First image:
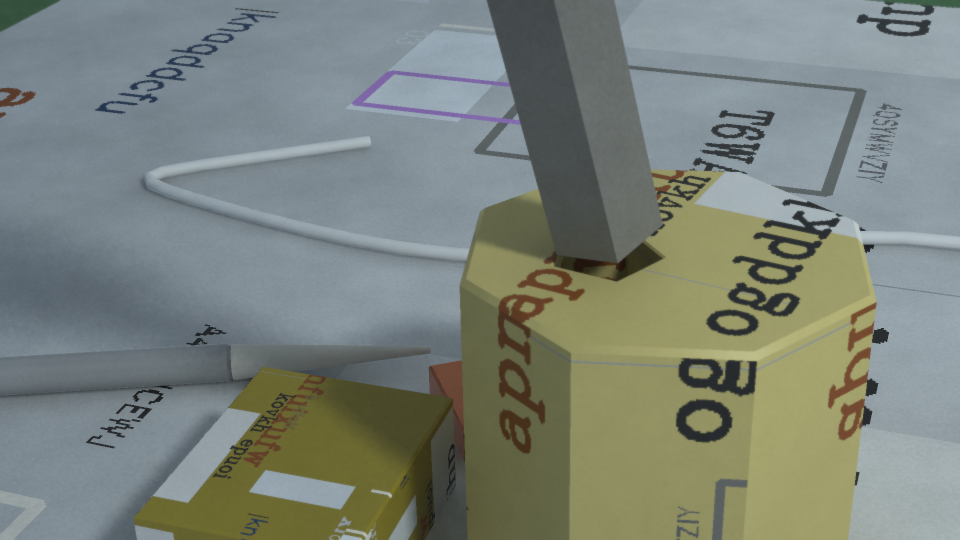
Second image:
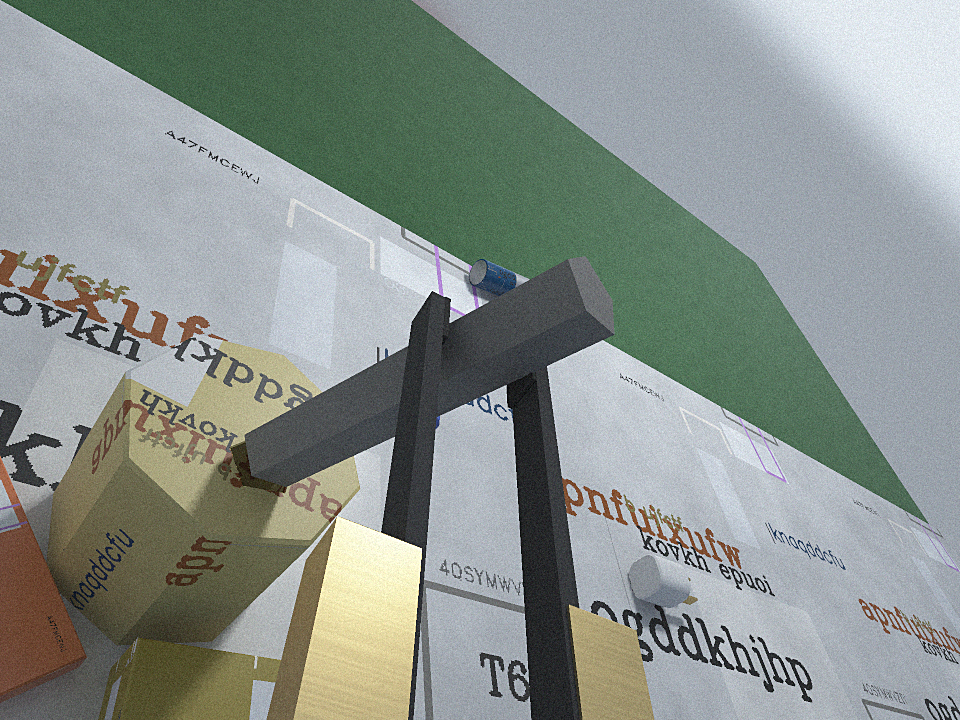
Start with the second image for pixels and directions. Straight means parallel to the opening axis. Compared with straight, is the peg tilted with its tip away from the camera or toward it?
It's tilted with its tip away from the camera.
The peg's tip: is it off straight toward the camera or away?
Away, by 2°.
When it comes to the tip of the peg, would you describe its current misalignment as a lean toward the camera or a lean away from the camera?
Away
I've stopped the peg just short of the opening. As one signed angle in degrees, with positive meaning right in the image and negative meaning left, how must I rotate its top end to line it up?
-16°
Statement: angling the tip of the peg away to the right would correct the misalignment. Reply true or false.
true
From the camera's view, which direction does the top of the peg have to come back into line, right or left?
Left
